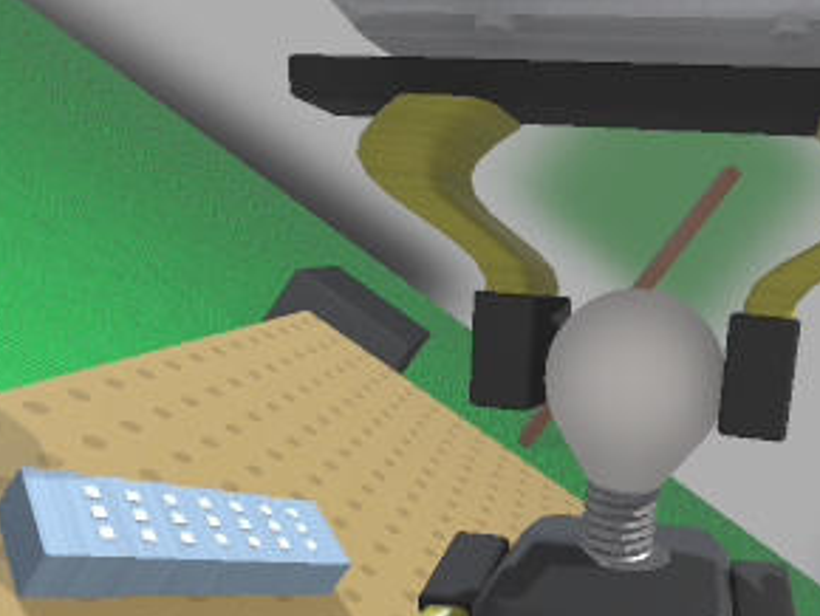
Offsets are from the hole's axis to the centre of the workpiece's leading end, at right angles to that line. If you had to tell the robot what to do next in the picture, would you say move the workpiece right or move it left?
I'd say move it right.

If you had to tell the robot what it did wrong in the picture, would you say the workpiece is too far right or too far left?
I'd say it's too far left.

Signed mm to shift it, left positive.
-2.3 mm

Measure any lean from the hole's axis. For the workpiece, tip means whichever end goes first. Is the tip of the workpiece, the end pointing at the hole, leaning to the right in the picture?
No

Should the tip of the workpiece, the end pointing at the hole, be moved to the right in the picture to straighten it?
Yes
